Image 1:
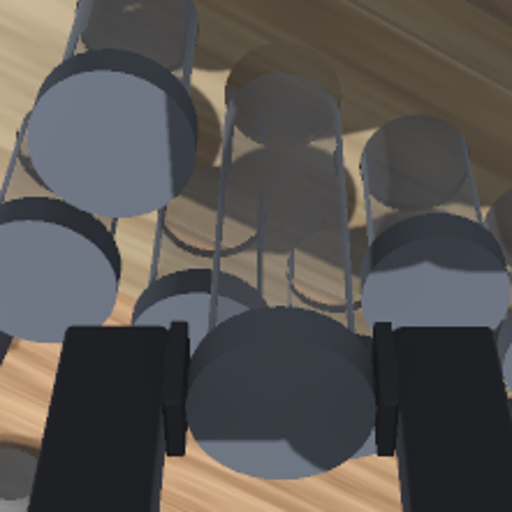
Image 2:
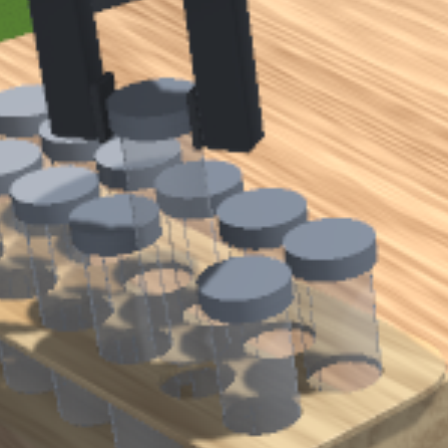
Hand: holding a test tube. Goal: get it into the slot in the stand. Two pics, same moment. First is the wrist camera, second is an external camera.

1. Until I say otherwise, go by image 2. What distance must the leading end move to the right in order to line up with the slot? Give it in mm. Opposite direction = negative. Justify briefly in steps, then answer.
Leading end at [192, 348], slot at [197, 379]
Gap along the axis ≈ 9.1 mm
Pushed straight in, it lands at [197, 379]
Its miss has a component of 0.1 px to the left
Scale that way ≈ 3.95 px/mm
Offset = 0.1 / 3.95 = 0.0 mm
Answer: 0.0
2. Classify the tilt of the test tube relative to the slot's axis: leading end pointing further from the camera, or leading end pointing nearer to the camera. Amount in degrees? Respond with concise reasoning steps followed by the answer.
If it were straight, the test tube would be seen about 61° from end-on
It's seen about 61° from end-on
Its rear end leans 61 - 61 = 0°
Answer: 0 degrees
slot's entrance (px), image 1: [282, 97]
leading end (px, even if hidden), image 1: [282, 124]
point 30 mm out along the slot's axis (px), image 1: [283, 194]
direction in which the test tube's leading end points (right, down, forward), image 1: [-0.03, -0.67, 0.74]
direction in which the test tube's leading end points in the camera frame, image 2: [0.05, 0.86, 0.51]
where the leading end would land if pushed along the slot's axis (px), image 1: [282, 96]
